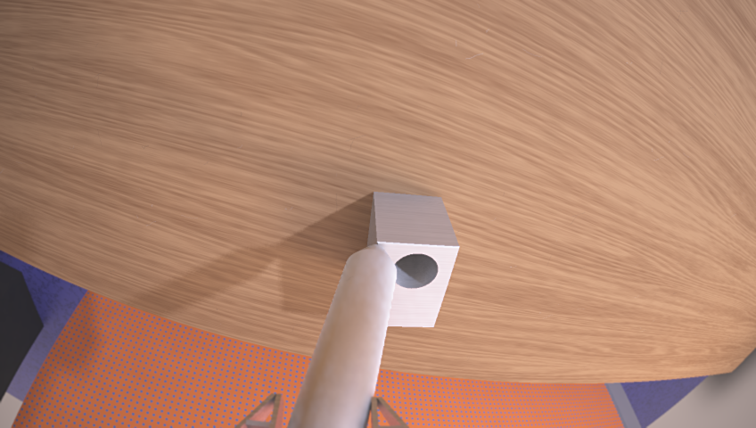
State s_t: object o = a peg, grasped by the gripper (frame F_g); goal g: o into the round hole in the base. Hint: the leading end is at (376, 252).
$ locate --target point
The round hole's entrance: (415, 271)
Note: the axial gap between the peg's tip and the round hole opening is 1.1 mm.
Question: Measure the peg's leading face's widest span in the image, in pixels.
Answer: 20 px

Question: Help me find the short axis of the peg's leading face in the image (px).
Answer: 15 px

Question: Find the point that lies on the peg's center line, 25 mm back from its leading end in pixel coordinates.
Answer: (366, 287)

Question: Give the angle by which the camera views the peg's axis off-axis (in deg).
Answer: 38°

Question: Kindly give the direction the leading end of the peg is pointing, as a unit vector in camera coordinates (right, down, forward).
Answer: [0.16, -0.51, 0.84]

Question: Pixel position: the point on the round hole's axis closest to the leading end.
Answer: (415, 273)

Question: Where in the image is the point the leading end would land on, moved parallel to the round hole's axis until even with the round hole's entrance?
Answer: (375, 250)

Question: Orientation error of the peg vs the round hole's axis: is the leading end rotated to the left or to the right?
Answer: Right

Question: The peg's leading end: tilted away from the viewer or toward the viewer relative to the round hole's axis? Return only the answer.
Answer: Away

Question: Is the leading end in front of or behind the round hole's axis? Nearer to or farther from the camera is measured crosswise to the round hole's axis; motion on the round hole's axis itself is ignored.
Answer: In front

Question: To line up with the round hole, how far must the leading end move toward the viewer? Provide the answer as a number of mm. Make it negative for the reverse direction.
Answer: -16.6
